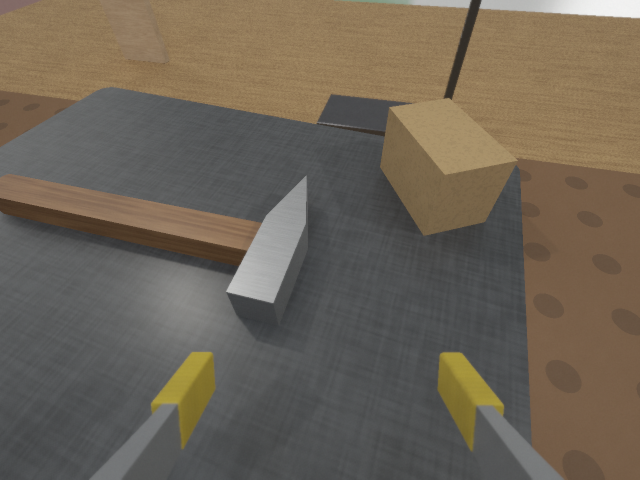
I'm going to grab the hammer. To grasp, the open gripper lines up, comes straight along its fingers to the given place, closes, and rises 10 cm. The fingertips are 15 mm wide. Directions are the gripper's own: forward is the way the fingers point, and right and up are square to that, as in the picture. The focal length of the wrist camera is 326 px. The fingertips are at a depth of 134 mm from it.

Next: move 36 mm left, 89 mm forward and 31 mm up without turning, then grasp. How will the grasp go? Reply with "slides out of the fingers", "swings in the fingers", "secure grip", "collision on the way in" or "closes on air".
swings in the fingers

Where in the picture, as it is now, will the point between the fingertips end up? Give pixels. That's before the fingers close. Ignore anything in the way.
(270, 253)

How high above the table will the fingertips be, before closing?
25 mm

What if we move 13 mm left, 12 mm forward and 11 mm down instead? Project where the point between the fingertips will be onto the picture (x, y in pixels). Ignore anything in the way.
(298, 377)

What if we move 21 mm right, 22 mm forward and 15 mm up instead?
(370, 317)

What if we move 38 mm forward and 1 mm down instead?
(325, 333)

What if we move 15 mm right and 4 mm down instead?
(361, 379)

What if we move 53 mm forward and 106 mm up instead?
(325, 126)

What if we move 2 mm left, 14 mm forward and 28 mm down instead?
(321, 409)

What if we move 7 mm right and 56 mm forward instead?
(337, 317)
